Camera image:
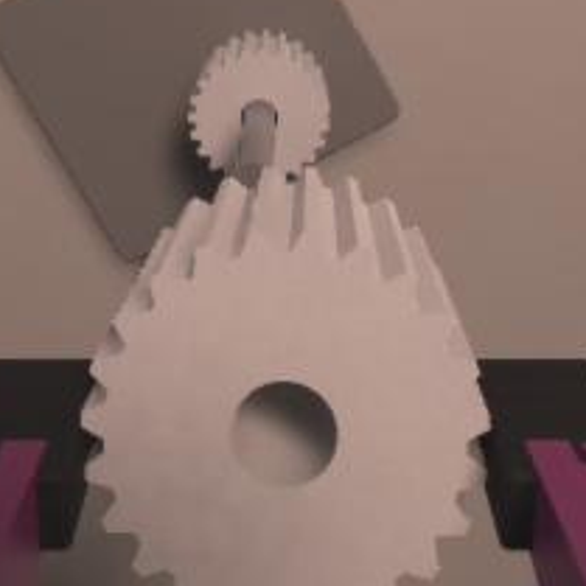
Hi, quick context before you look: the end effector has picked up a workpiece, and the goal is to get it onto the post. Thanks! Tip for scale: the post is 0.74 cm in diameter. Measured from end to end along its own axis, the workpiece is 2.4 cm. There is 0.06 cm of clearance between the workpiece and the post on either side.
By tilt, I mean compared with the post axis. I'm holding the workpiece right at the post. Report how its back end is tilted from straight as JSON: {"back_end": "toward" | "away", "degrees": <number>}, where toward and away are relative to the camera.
{"back_end": "toward", "degrees": 6}
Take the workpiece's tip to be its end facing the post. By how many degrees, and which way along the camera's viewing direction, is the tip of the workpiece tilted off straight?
6° away from the camera
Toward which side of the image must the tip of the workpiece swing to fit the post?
Left
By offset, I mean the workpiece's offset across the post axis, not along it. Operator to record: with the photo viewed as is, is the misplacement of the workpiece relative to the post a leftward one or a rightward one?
Rightward
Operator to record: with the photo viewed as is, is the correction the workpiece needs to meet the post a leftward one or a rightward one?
Leftward
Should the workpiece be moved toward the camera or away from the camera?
away from the camera
